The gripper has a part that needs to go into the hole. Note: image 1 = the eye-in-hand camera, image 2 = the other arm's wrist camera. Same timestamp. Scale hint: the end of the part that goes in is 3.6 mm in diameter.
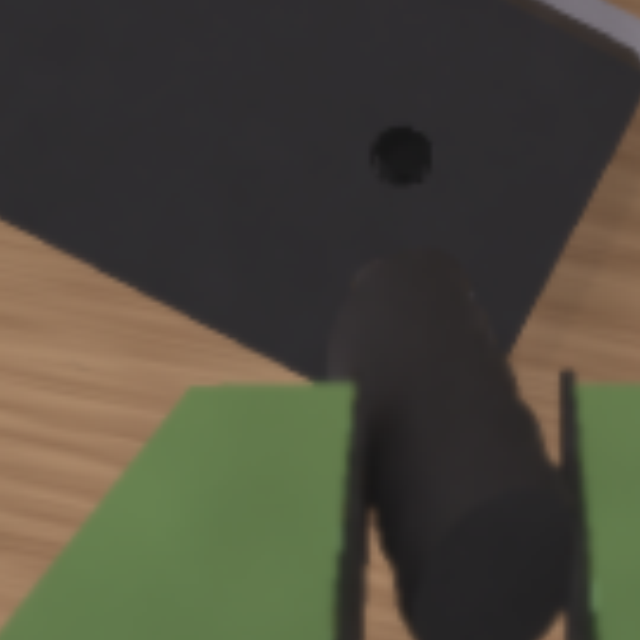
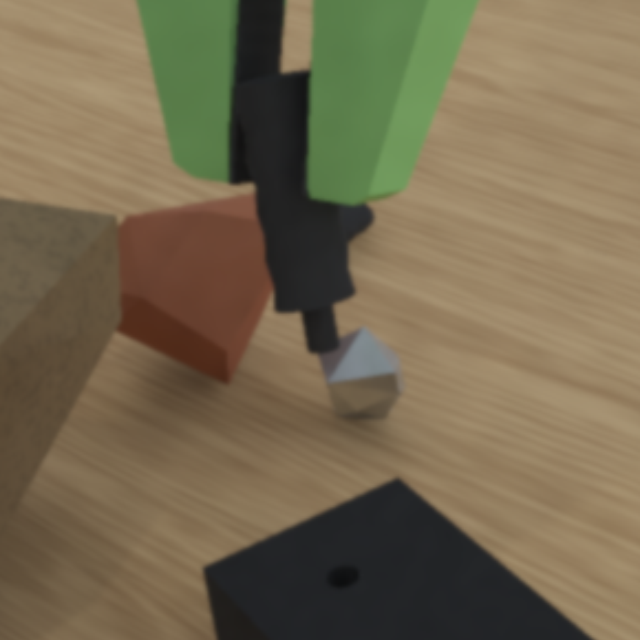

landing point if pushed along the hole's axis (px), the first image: (402, 193)
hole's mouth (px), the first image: (402, 156)
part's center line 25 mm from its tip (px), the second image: (283, 121)
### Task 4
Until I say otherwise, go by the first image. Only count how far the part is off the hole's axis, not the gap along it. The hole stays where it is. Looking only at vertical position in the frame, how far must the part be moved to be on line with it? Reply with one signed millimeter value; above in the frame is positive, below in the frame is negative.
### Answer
+2 mm
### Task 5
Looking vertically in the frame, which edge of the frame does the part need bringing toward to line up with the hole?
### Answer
The top edge
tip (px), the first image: (383, 289)
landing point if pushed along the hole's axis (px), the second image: (353, 563)
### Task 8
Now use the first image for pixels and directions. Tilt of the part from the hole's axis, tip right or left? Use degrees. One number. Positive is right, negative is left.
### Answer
-11.2
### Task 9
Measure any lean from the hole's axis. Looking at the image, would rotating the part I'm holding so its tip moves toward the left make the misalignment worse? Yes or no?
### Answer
Yes
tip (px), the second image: (324, 349)
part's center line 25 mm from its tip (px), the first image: (475, 526)
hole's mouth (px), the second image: (342, 576)
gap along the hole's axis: 30 mm
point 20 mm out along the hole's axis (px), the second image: (323, 437)
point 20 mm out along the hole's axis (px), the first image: (391, 209)
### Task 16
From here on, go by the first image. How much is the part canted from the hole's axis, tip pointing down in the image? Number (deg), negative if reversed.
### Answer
-11.5
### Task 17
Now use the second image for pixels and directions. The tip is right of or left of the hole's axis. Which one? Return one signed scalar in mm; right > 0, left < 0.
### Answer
1
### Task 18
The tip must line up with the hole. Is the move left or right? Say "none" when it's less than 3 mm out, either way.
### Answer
none
